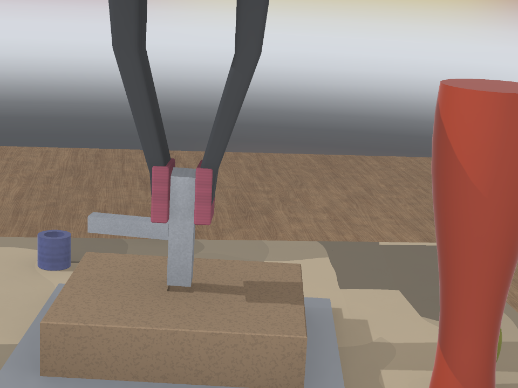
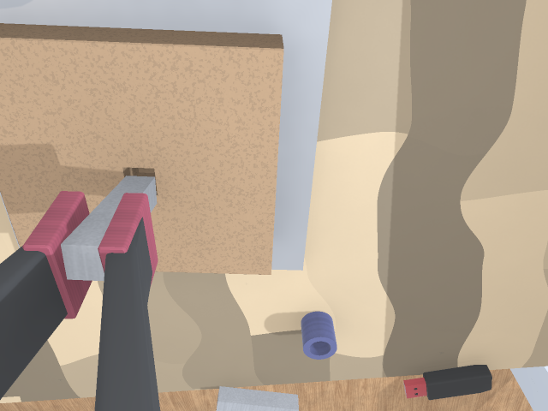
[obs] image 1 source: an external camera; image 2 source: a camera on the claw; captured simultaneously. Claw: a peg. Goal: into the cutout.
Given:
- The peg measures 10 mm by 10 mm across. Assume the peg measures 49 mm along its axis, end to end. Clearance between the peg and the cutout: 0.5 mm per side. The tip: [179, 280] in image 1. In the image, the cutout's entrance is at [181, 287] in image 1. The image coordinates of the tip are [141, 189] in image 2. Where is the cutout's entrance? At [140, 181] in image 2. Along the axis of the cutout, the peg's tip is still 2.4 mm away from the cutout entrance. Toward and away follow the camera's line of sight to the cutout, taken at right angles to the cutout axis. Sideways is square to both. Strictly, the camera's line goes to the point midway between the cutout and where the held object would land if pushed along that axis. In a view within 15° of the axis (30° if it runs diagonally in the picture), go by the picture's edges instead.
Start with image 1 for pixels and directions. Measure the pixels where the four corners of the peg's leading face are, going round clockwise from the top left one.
[169, 274], [192, 275], [190, 286], [166, 285]
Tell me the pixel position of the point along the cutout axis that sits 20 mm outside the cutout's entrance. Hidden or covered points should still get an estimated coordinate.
[183, 241]
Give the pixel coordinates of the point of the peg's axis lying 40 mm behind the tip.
[183, 192]
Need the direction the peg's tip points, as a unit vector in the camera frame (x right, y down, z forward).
[-0.07, 0.92, 0.38]
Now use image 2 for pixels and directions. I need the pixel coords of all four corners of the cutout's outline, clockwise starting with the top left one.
[122, 167], [154, 168], [157, 195], [127, 194]
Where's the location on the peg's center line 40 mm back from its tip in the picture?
[97, 245]
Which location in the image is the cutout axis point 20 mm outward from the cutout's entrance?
[123, 213]
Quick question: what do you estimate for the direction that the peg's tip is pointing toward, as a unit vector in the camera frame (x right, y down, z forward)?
[0.01, -0.40, 0.92]
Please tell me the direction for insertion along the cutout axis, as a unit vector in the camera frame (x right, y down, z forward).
[0.00, -0.54, 0.84]
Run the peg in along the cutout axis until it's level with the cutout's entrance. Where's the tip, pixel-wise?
[143, 186]
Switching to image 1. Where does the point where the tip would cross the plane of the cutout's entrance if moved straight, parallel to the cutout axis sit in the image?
[179, 286]
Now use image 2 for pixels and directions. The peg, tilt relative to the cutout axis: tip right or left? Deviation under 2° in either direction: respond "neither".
right
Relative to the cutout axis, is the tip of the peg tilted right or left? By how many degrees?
right, 5°
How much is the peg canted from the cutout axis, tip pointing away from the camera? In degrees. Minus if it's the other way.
7
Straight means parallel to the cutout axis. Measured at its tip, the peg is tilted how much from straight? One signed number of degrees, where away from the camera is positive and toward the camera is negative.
+7°
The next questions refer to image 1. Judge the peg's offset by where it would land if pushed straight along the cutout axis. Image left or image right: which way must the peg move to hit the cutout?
Image right
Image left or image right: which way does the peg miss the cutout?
Image left
